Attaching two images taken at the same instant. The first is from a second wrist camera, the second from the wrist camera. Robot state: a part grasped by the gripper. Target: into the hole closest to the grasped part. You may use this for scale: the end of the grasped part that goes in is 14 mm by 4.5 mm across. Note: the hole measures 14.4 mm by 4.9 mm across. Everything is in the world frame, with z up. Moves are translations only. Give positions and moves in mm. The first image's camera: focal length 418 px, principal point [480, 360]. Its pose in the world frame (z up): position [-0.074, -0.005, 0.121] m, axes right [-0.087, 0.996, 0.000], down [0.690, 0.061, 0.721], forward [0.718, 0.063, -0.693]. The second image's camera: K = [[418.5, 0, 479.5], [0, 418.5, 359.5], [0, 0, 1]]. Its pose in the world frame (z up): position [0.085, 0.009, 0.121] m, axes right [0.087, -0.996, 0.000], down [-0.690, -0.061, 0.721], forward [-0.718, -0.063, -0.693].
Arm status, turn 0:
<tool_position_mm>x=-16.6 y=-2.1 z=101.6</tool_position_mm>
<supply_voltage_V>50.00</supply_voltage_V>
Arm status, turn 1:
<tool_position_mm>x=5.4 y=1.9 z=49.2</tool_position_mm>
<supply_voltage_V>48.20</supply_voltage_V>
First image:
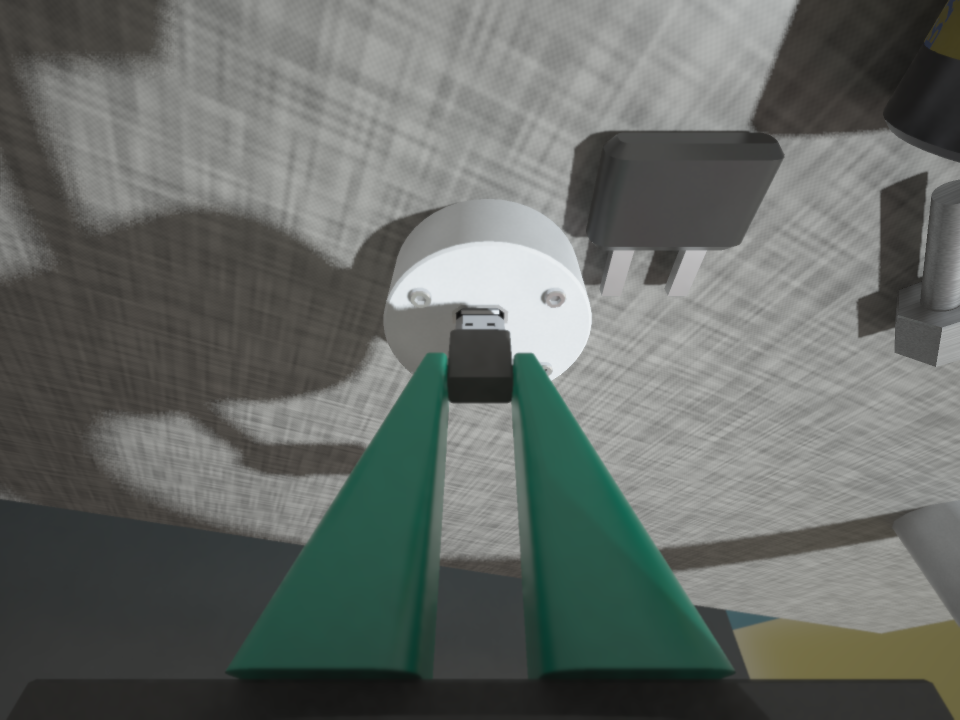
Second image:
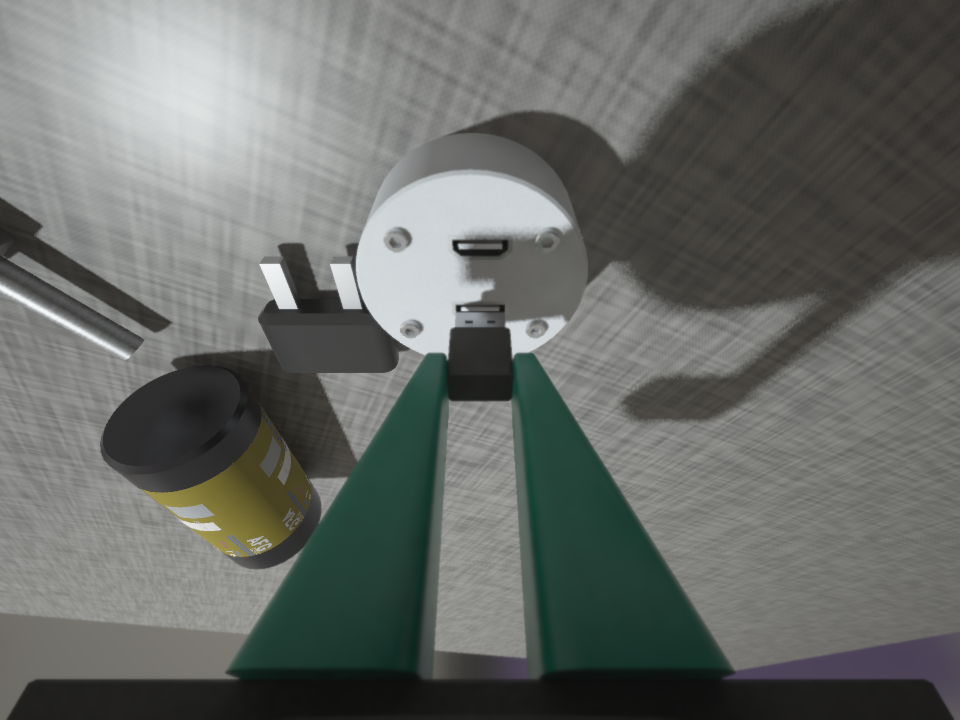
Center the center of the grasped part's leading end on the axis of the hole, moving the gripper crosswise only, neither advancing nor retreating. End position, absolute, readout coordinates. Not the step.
x=5.5 y=1.9 z=49.2
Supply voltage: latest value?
48.20 V
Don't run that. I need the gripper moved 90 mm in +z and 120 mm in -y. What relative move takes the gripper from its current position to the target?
x=0.0 y=-120.0 z=90.0
